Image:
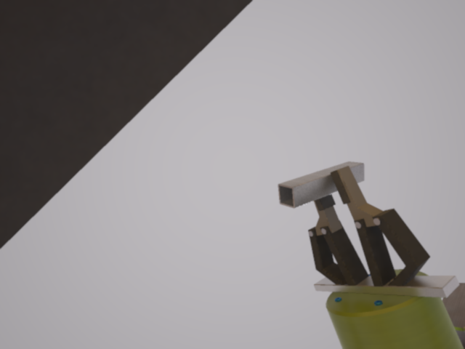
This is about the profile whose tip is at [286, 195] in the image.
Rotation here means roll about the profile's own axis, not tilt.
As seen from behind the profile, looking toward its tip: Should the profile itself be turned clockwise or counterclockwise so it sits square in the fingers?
Clockwise
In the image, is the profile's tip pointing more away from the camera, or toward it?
Toward
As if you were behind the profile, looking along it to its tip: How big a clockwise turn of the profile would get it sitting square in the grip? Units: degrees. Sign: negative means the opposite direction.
25
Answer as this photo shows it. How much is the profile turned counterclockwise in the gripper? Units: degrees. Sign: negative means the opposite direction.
-25
